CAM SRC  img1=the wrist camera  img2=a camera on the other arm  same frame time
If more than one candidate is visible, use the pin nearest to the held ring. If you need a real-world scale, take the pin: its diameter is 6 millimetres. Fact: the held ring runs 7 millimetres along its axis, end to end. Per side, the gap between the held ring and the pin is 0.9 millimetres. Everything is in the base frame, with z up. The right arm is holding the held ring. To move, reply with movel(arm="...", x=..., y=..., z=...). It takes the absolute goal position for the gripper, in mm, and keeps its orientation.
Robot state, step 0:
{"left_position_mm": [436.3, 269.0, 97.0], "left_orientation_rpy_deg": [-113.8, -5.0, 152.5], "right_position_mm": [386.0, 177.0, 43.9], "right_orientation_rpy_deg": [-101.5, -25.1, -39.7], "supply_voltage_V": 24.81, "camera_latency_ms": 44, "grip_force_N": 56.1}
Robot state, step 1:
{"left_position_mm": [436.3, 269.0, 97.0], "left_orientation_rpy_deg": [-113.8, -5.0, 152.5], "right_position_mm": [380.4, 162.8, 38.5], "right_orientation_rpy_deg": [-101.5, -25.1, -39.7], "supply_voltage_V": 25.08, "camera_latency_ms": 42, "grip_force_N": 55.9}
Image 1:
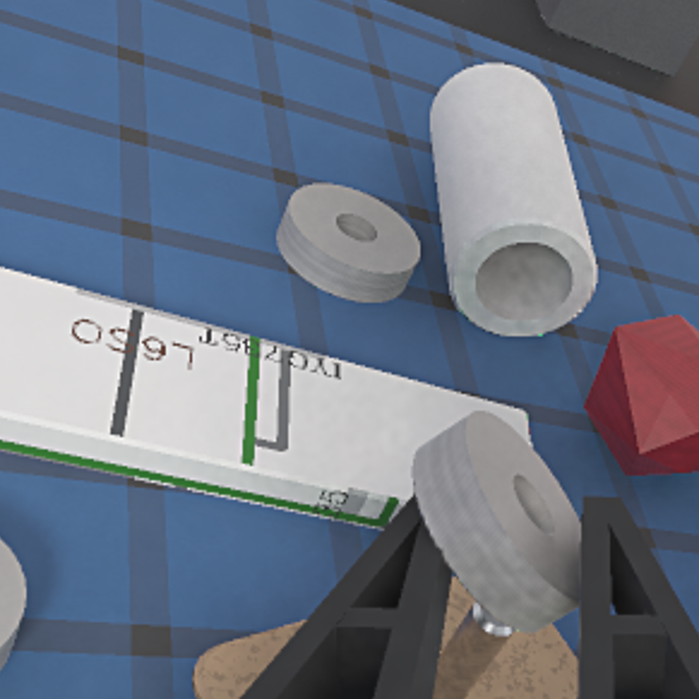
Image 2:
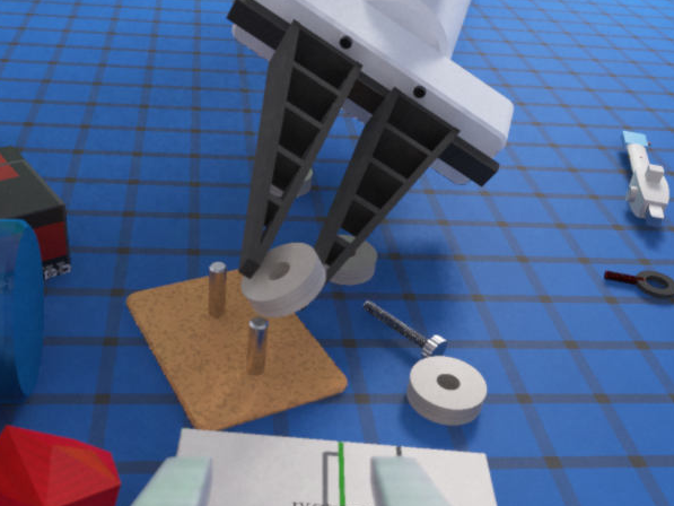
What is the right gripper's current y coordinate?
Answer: 162.8
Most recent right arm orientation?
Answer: [-101.5, -25.1, -39.7]
